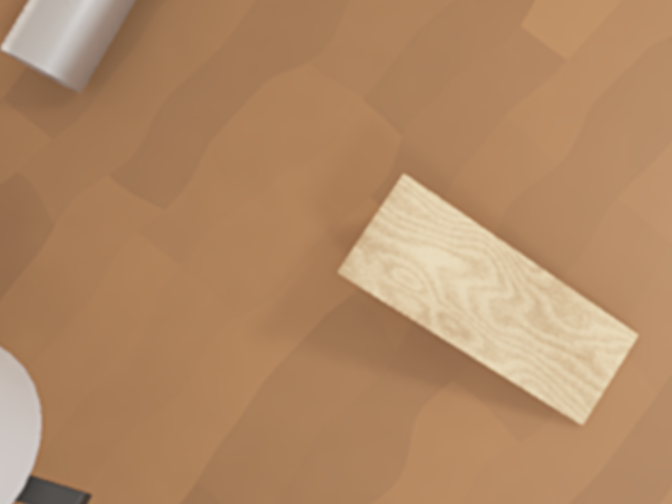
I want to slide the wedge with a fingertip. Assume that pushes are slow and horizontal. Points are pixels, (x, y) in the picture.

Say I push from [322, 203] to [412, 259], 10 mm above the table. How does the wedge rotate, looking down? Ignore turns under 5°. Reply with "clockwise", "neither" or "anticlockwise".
neither
